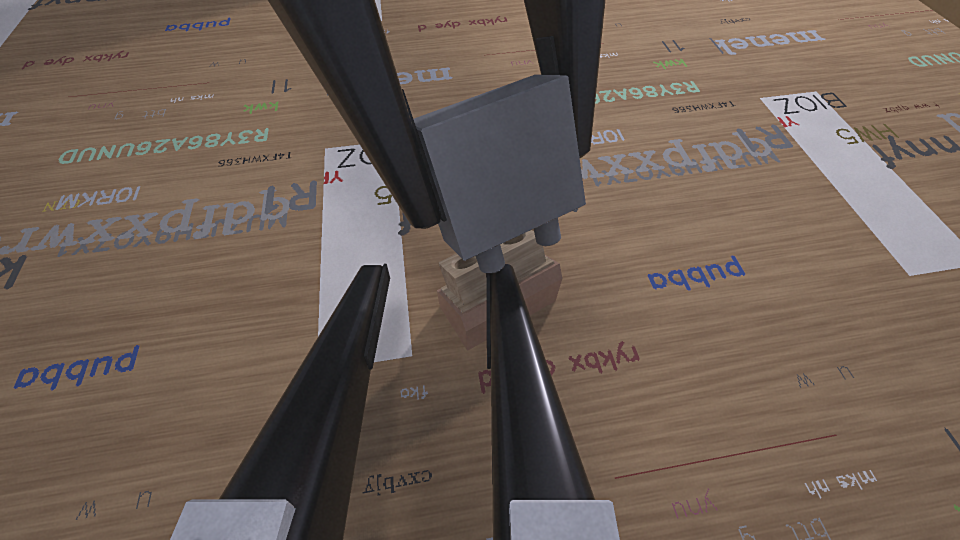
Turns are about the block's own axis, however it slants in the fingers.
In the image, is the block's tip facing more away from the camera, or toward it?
away
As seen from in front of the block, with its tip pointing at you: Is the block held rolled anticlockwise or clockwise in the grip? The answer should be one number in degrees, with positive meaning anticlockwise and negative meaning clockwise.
3.0
